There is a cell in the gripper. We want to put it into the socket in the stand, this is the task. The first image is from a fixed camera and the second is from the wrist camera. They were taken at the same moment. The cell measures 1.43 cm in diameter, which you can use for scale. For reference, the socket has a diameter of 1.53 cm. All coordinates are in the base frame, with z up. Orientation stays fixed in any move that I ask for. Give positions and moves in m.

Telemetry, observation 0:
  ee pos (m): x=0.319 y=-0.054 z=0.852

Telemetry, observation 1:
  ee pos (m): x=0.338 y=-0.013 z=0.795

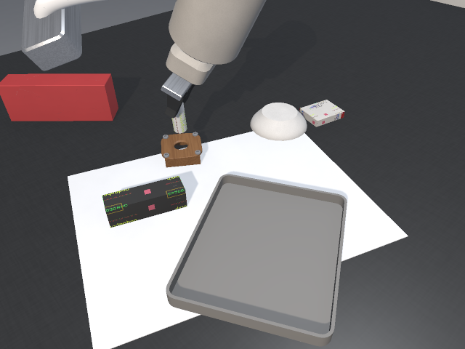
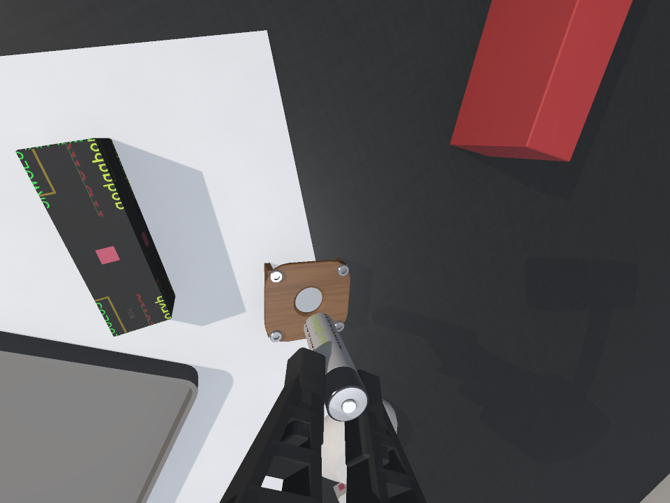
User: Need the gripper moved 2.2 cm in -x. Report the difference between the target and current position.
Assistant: x=-0.022 y=0.000 z=0.000

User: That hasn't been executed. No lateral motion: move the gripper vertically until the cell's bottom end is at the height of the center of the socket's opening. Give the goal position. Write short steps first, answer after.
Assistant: Now at x=0.338 y=-0.013 z=0.795
Move by x=0.000 y=0.000 z=-0.022
x: 0.338 + 0.000 = 0.338
y: -0.013 + 0.000 = -0.013
z: 0.795 - 0.022 = 0.773
Answer: x=0.338 y=-0.013 z=0.773
